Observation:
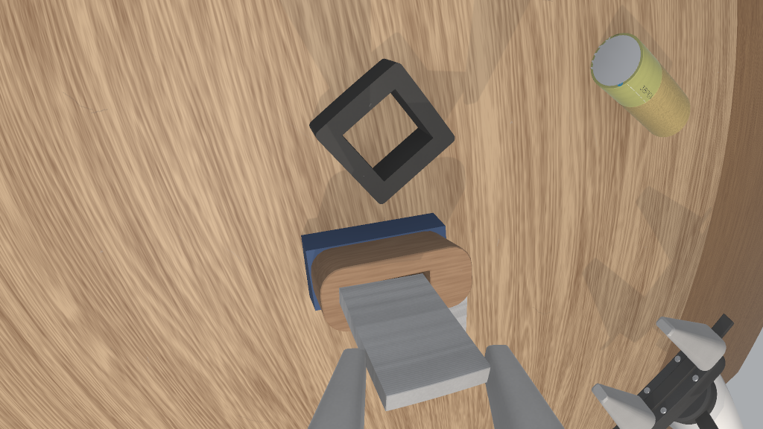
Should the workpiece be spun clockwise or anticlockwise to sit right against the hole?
anticlockwise

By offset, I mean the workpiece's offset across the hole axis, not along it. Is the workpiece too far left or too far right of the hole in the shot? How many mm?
Left, 7 mm

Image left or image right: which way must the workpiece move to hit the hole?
Image right

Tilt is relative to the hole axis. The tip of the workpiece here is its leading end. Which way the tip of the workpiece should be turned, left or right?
It should be turned to the right.

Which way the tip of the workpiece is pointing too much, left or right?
It points too much to the left.

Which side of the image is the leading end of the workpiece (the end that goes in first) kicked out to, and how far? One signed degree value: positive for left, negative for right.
2°

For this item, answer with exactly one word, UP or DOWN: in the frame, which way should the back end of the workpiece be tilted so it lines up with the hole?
UP

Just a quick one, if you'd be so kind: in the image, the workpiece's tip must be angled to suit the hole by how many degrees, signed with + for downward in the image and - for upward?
+14°

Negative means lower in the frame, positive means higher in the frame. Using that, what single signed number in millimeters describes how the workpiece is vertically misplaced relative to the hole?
+5 mm

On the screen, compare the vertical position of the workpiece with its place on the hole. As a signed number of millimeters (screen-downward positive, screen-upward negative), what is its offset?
-5 mm
